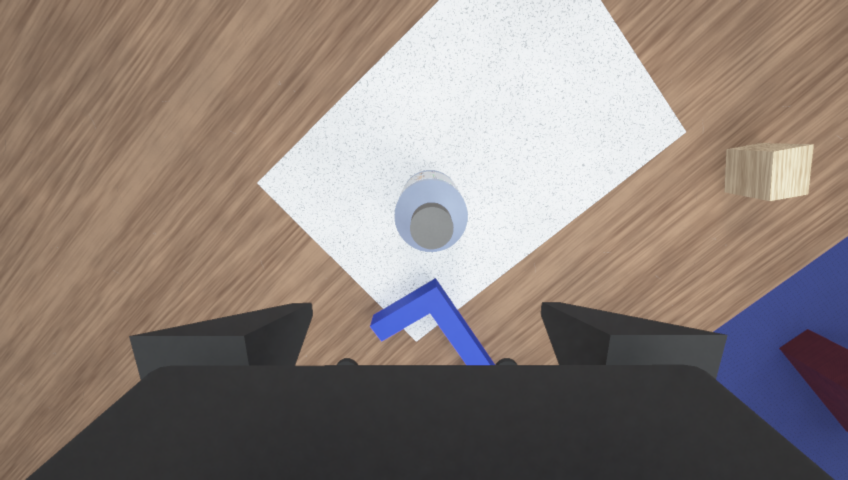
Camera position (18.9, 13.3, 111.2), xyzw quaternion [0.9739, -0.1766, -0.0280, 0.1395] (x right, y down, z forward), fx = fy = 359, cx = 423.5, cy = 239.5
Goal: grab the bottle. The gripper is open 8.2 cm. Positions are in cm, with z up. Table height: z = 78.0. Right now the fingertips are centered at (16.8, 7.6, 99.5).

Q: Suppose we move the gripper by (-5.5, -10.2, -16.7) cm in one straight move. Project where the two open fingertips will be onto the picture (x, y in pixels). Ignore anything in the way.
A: (362, 338) and (454, 338)

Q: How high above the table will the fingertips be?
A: 4.8 cm

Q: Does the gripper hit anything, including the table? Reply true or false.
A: false

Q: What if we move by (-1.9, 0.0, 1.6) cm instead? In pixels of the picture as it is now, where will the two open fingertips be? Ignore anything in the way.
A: (245, 350) and (499, 349)

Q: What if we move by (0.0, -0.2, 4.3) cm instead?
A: (261, 396) and (597, 396)

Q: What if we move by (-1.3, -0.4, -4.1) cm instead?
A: (317, 283) and (489, 283)

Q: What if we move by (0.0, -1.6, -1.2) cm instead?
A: (338, 327) and (541, 326)

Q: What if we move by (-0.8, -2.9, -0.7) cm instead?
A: (332, 366) and (536, 366)

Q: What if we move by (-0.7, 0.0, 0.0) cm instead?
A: (296, 313) and (522, 313)

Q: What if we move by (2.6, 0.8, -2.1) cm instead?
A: (378, 248) and (582, 247)

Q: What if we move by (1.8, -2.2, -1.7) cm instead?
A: (387, 321) and (585, 320)
